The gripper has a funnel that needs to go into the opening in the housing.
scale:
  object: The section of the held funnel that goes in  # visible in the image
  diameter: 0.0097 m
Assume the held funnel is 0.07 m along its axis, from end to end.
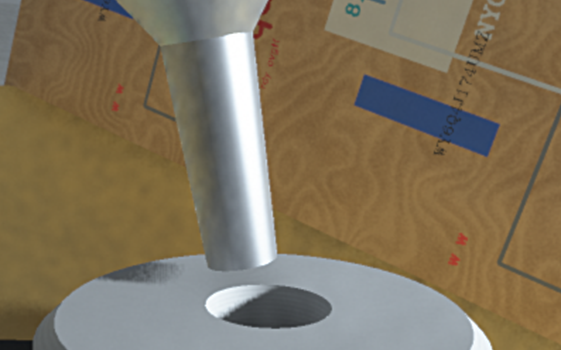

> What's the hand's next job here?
Tilt the funnel's back end 11° right, pivoting on its tip. Move the funnel 3.0 mm right and 7.3 mm towards the camera. Then push it straight in.
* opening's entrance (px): (269, 305)
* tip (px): (242, 260)
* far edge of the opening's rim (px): (268, 284)
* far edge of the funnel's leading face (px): (243, 251)
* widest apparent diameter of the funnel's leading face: 70 px
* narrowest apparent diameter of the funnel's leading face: 18 px
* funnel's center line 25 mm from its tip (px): (205, 30)
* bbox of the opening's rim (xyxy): [205, 284, 331, 328]
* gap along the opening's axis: 2.5 mm
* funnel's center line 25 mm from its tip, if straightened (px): (249, 28)
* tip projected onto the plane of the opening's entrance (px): (241, 281)
